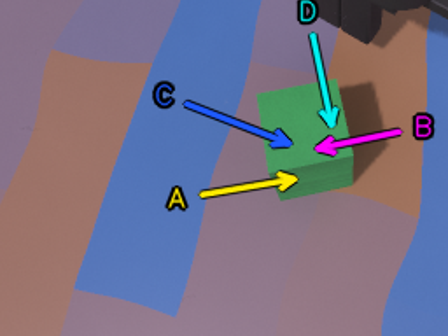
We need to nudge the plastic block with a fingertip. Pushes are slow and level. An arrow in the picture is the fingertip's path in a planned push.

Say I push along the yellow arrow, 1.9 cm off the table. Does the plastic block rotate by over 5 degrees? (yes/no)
yes
